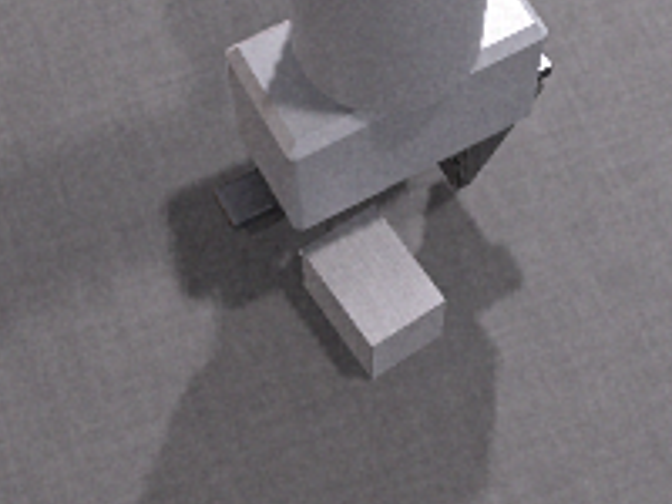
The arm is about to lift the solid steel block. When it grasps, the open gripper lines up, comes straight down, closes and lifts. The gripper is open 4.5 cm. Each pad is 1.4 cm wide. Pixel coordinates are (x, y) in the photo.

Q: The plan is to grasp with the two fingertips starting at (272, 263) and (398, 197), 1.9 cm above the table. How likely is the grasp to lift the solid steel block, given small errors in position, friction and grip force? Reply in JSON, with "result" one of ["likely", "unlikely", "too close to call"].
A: {"result": "too close to call"}
